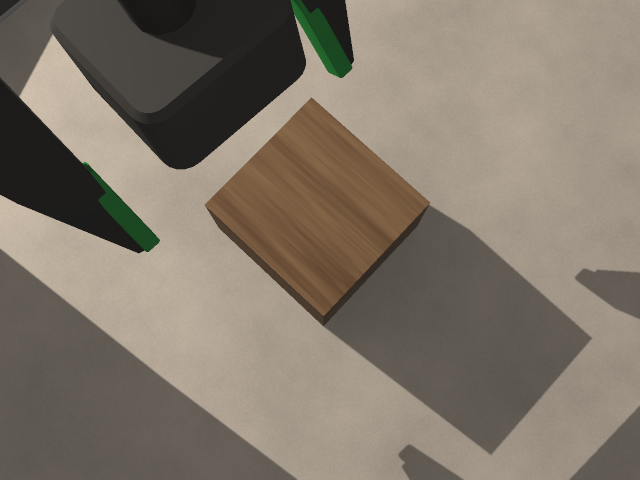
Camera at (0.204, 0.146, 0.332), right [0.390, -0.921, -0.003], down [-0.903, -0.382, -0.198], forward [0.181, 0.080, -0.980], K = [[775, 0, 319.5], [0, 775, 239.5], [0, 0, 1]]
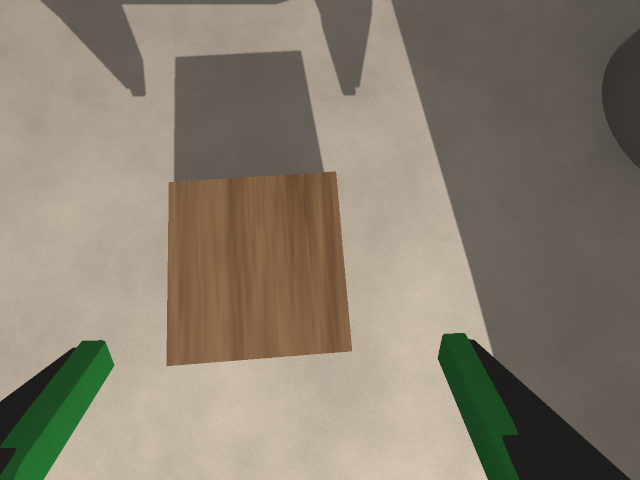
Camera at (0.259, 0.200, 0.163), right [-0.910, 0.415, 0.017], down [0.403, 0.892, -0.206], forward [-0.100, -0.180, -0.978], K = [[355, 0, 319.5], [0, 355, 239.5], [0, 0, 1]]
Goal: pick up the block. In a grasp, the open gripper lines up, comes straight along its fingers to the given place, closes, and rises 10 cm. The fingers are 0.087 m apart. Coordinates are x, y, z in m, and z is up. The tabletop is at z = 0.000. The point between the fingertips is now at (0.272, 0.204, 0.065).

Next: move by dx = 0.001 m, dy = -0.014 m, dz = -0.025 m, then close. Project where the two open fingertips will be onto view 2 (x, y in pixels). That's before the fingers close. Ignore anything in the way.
(135, 305) and (391, 301)

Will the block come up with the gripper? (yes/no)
yes

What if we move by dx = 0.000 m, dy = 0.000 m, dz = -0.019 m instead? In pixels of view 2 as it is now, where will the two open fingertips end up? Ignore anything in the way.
(144, 346) and (418, 340)

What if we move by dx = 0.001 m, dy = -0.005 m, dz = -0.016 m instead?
(129, 333) and (410, 327)

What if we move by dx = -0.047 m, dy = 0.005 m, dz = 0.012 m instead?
(277, 290) and (633, 284)

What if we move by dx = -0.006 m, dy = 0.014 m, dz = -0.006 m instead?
(160, 390) and (476, 383)
